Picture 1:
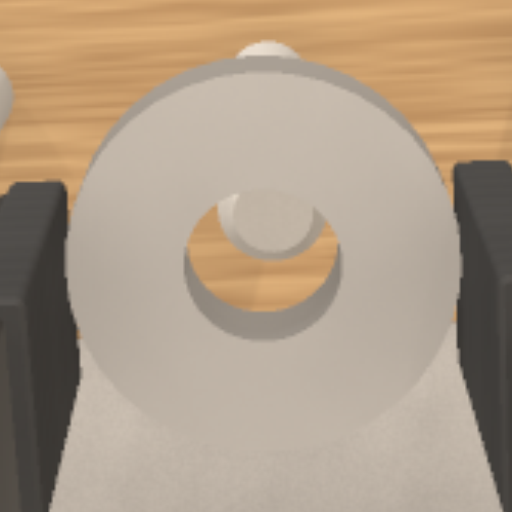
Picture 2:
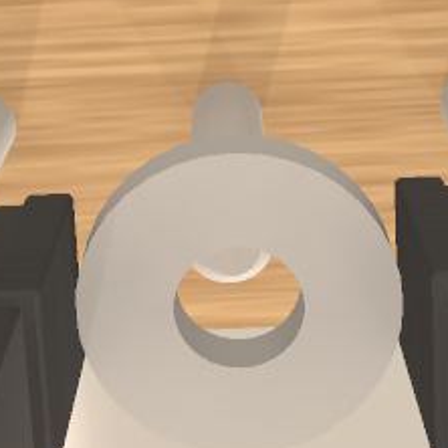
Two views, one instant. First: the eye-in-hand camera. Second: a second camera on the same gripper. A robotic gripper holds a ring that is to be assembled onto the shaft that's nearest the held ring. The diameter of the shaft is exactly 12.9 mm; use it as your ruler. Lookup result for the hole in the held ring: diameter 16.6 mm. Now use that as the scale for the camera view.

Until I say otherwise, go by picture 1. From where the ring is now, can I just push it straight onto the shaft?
Yes. It's lined up and straight, so push it straight on.
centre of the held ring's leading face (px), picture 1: (262, 239)
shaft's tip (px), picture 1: (273, 214)
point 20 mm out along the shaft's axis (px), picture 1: (275, 285)
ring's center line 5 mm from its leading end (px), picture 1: (262, 257)
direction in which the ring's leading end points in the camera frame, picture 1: [0.01, -0.15, 0.99]
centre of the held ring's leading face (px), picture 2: (238, 281)
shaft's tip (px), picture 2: (228, 246)
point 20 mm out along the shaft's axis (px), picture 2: (228, 317)
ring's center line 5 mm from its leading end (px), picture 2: (238, 299)
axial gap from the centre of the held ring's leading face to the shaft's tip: 9.4 mm
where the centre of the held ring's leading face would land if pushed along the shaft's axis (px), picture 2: (237, 250)
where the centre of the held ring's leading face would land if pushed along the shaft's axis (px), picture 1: (261, 208)
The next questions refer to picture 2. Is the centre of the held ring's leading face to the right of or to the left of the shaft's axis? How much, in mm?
1.3 mm right
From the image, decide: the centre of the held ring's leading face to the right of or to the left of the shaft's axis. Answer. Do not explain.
right
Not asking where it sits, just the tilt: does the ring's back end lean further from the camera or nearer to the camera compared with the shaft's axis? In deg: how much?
0°
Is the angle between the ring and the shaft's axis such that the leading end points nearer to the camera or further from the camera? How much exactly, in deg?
0°
